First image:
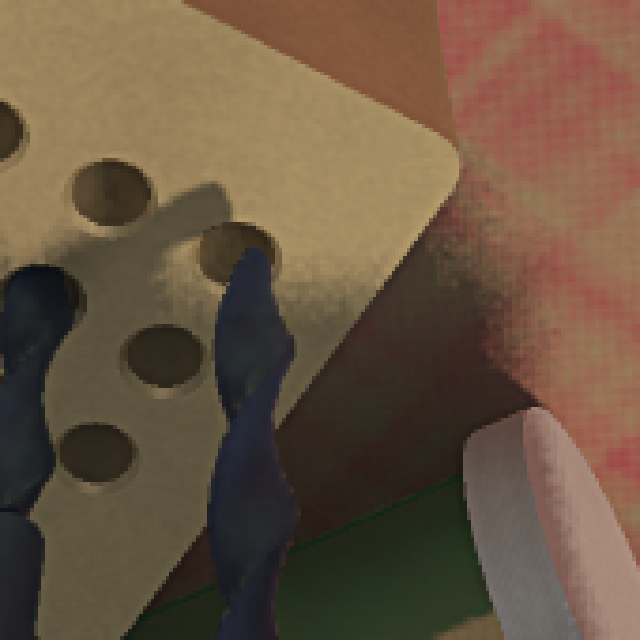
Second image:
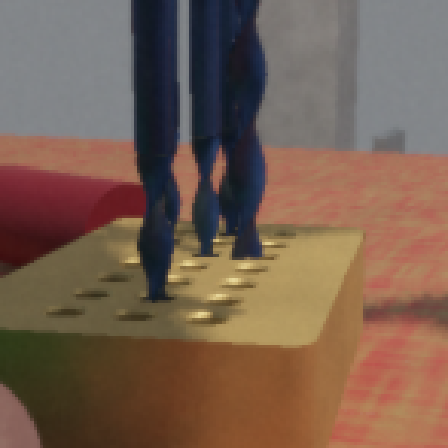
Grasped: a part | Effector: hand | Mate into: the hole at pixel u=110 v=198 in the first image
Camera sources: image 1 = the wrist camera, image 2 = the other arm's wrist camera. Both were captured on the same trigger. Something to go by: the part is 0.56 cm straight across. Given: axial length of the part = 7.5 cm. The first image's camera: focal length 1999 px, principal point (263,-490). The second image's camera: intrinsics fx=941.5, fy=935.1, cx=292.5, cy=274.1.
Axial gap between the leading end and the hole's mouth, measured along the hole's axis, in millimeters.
9.2 mm
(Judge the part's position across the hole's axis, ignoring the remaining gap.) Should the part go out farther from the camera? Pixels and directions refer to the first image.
Yes
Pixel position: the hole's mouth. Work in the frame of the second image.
(223,299)
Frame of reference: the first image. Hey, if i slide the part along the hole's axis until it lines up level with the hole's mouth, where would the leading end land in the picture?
(255,196)
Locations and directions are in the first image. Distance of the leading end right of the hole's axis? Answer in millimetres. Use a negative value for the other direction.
10.9
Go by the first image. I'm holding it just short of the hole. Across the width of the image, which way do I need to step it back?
To the left.
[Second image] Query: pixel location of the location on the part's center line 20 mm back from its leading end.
(247,119)
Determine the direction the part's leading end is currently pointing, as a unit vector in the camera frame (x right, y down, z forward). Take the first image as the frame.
[0.00, -0.31, 0.95]
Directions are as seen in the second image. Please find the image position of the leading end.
(246,257)
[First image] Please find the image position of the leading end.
(255,279)
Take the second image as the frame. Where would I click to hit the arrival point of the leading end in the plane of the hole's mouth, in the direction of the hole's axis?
(246,317)
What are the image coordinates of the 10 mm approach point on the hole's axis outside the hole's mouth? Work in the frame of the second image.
(222,238)
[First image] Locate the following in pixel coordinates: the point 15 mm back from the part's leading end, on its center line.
(254,440)
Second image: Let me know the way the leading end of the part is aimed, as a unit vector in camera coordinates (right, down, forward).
[-0.01, 0.97, 0.23]
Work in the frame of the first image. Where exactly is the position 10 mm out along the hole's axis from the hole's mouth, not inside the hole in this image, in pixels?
(99,289)
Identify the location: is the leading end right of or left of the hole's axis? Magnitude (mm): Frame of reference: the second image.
3.6 mm right
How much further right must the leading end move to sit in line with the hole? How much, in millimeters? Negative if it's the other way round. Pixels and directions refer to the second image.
-3.6
